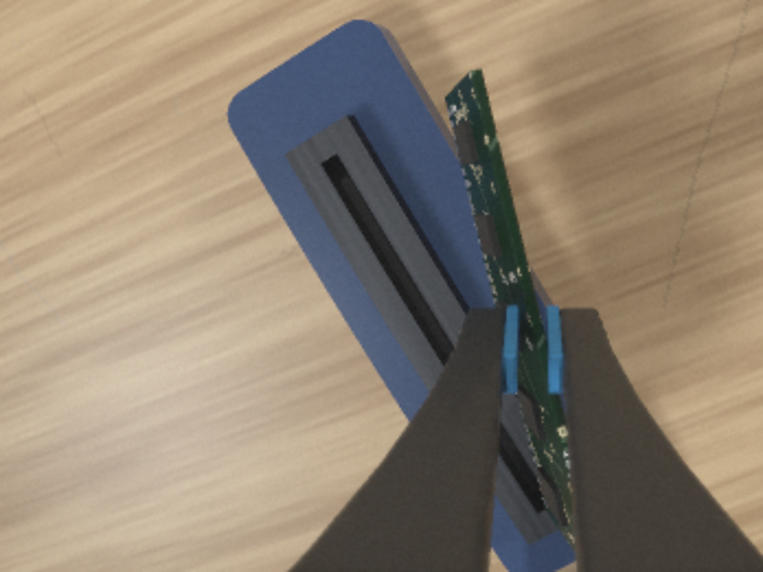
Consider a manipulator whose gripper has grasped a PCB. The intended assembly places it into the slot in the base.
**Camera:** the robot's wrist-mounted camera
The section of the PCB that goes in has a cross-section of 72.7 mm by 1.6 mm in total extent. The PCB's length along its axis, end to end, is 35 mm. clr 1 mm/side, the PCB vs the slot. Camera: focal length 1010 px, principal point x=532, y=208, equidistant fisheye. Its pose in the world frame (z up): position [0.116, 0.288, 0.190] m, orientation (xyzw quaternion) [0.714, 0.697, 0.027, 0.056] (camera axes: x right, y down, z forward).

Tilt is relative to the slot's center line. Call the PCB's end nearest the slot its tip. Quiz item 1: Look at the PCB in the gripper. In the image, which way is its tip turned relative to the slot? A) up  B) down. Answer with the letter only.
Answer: B

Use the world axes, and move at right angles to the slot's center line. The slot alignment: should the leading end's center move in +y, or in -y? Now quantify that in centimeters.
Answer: -y, 1.16 cm

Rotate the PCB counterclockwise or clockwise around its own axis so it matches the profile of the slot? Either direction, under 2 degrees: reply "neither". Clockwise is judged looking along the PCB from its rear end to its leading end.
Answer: Counterclockwise

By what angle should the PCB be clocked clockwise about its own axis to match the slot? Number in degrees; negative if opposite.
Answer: -17.5

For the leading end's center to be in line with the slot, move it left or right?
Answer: Left

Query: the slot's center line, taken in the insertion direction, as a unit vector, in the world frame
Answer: [0.00, 0.00, -1.00]

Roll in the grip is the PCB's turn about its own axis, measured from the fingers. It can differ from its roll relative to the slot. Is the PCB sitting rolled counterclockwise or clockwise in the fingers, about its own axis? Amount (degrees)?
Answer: Counterclockwise, 13.6 degrees

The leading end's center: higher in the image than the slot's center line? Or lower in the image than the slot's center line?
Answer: Higher

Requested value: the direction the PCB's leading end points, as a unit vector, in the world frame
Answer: [0.10, -0.23, -0.97]

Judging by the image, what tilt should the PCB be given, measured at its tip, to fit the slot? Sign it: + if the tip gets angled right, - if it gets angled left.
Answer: 12.8°

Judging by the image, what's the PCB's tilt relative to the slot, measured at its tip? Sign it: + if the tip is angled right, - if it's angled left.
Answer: -12.8°

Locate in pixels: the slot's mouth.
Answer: x=438, y=340

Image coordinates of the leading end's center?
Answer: x=500, y=308

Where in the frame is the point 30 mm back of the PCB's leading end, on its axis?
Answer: x=533, y=331

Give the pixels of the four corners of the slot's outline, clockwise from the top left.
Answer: x=320, y=163, x=337, y=153, x=554, y=505, x=537, y=513

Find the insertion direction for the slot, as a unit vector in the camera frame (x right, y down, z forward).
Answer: [0.04, -0.12, 0.99]

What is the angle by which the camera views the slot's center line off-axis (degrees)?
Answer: 16.2 degrees

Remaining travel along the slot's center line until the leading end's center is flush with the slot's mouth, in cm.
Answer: 0.71 cm

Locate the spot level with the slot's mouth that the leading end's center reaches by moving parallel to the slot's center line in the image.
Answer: x=503, y=299
